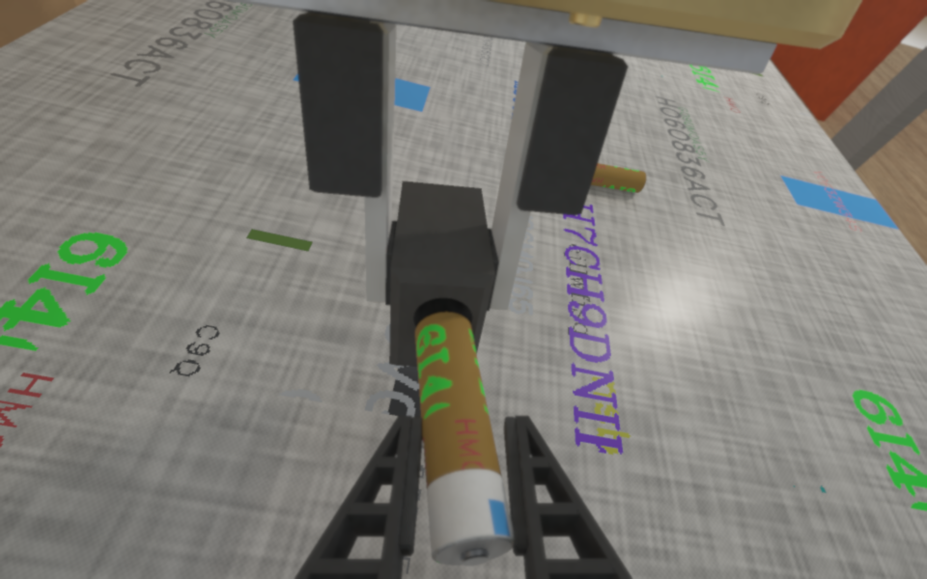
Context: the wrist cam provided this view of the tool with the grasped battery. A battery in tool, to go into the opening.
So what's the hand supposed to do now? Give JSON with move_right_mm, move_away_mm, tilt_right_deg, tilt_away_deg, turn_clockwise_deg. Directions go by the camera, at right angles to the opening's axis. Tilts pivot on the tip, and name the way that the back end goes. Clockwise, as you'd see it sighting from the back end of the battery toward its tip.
{"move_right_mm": 0.0, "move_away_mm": -2.3, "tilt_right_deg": -5, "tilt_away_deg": -1, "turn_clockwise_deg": 0}

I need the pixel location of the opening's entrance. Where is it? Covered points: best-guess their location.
[443, 319]

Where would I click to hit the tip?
[443, 330]

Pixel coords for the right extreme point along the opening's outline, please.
[472, 318]

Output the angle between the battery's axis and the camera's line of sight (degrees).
49

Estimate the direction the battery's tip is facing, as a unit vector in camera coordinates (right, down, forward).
[-0.14, -0.67, 0.73]

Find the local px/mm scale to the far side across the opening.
2.7

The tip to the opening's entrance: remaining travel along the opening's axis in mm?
1.9 mm

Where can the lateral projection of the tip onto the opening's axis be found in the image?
[443, 324]

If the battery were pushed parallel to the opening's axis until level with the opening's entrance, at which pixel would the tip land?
[443, 325]

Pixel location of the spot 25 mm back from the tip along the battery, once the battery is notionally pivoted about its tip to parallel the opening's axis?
[444, 419]
